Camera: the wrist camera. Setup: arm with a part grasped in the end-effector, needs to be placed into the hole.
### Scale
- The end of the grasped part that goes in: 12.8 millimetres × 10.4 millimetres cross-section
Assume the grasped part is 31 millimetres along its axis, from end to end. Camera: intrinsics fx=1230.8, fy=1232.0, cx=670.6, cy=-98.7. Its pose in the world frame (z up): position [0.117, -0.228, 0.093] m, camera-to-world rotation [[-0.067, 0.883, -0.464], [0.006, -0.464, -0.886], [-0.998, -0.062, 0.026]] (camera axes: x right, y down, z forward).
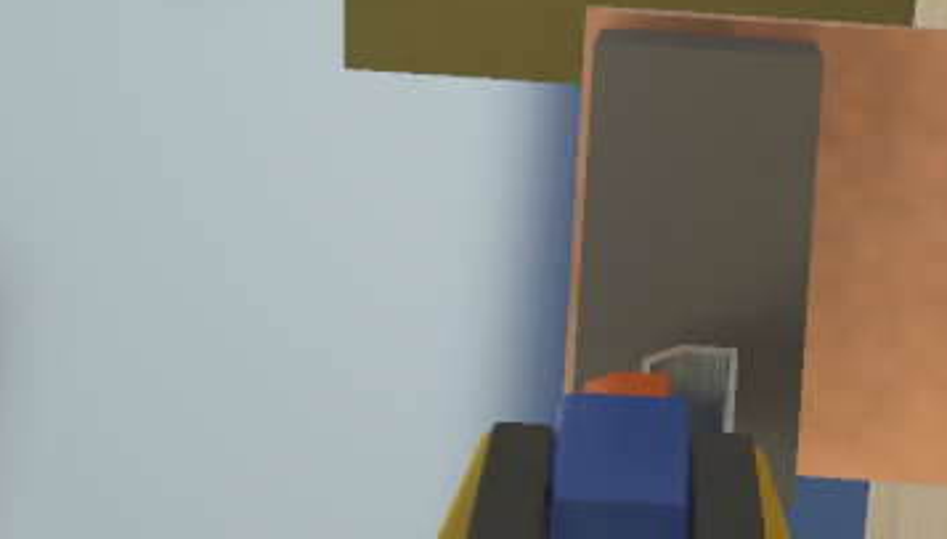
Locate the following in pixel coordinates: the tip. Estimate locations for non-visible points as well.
(623, 416)

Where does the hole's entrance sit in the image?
(687, 400)

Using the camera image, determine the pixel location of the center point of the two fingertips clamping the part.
(618, 506)

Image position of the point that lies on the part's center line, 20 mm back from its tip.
(618, 515)

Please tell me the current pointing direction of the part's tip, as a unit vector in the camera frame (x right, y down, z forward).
[-0.01, -0.15, 0.99]

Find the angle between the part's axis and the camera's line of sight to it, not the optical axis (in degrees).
31°

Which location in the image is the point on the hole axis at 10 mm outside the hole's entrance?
(686, 434)

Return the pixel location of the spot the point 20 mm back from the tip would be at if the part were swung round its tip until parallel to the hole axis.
(612, 497)

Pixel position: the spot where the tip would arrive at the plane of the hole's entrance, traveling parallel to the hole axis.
(628, 385)

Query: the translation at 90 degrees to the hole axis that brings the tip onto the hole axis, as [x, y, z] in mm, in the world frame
[1.2, -0.7, -8.2]

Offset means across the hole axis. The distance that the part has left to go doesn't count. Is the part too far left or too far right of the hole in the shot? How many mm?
Left, 8.2 mm

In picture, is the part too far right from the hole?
No

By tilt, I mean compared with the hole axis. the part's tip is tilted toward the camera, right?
yes

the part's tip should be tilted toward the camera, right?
no

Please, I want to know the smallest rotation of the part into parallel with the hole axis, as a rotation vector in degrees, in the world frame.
[2, -1, 6]

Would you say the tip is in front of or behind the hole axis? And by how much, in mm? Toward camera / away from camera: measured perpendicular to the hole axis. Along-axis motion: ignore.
In front, 1.2 mm

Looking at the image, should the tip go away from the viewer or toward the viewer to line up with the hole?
Away

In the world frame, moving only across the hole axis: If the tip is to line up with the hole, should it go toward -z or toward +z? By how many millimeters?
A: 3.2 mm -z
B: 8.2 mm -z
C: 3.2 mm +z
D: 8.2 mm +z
B
